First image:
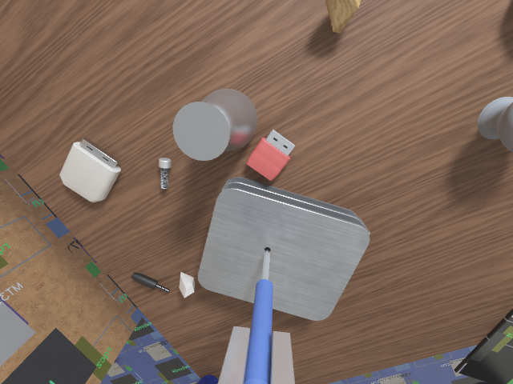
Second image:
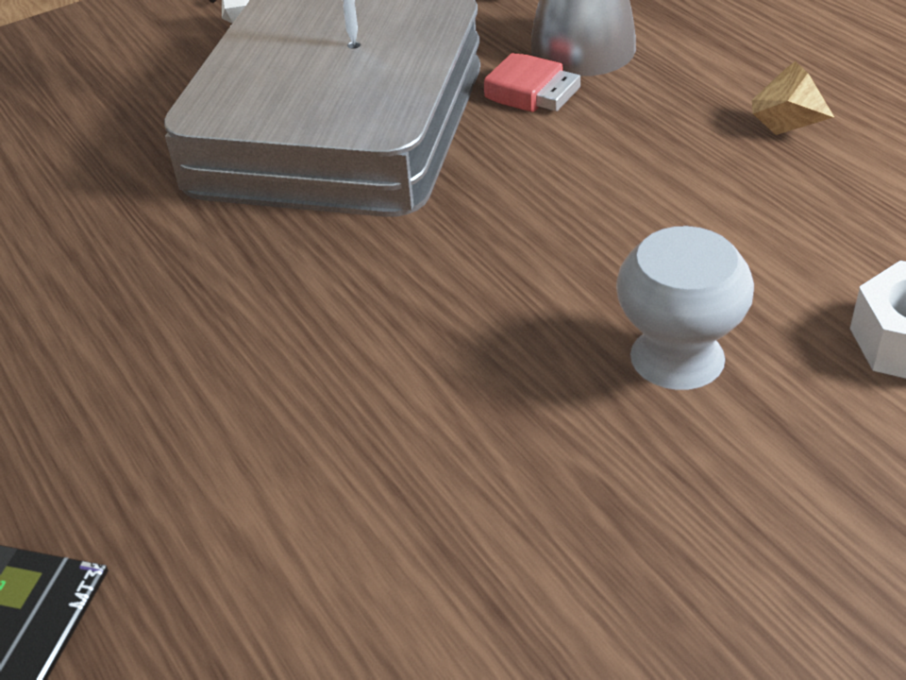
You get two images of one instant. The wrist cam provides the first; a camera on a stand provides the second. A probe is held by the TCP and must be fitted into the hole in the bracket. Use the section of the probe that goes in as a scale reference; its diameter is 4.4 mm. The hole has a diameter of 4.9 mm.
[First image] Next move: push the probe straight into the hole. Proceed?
Yes. It's lined up and straight, so guide it straight in.
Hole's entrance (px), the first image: [267, 250]
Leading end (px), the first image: [267, 250]
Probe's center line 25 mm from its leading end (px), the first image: [265, 271]
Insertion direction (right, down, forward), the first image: [0.09, -0.35, 0.93]
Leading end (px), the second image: [354, 44]
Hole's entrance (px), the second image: [354, 45]
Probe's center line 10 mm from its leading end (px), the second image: [350, 20]
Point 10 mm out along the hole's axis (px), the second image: [351, 21]
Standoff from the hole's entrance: 0.2 mm
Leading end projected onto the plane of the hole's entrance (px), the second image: [354, 45]
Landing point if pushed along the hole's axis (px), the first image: [267, 250]
